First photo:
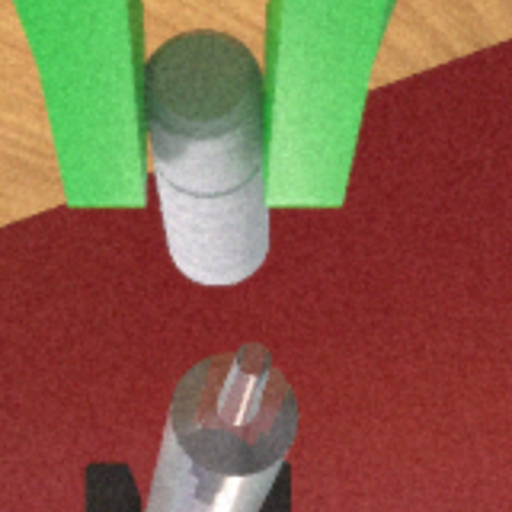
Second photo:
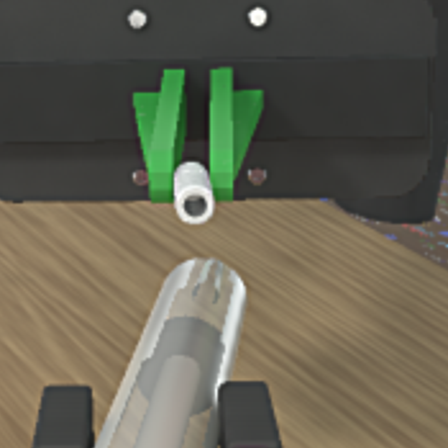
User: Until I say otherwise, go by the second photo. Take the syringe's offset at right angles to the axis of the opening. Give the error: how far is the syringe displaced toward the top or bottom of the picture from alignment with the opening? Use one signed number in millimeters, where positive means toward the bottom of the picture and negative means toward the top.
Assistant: +3 mm
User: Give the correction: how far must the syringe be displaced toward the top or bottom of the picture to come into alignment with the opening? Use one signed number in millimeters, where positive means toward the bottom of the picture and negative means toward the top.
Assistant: -3 mm
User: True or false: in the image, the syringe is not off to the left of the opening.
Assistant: True
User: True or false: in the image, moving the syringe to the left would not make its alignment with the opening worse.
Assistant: True
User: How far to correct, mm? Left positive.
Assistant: 2 mm
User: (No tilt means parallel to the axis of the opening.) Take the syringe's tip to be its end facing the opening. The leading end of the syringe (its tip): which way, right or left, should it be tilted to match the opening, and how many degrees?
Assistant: Left, 8°
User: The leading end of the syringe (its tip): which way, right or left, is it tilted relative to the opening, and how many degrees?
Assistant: Right, 8°
